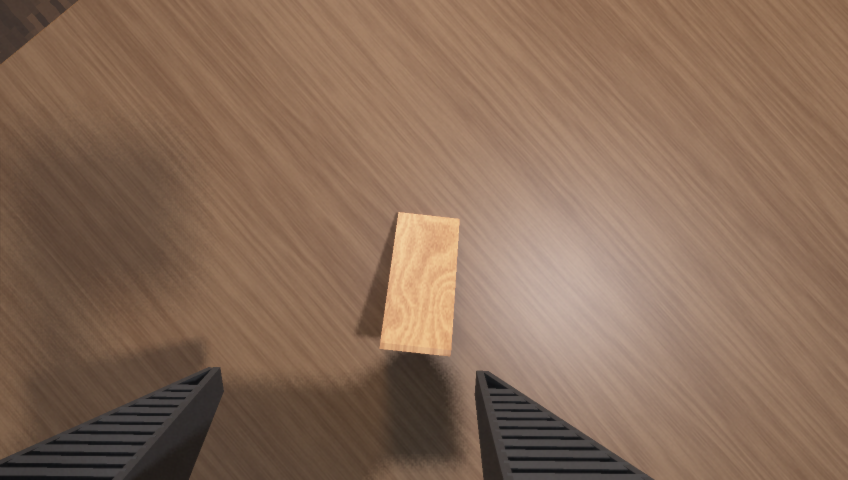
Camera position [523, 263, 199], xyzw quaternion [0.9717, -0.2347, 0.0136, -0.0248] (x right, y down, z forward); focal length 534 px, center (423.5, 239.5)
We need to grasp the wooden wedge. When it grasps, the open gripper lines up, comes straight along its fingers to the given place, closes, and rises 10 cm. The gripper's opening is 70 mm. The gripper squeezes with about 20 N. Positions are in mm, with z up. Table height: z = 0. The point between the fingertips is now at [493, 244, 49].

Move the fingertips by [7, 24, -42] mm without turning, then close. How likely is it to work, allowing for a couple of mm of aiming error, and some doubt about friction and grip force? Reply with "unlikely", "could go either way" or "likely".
could go either way

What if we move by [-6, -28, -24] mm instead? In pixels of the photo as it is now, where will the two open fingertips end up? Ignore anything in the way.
[271, 450] and [491, 452]

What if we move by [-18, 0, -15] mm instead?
[187, 396] and [418, 399]

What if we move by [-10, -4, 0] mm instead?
[197, 410] and [451, 413]
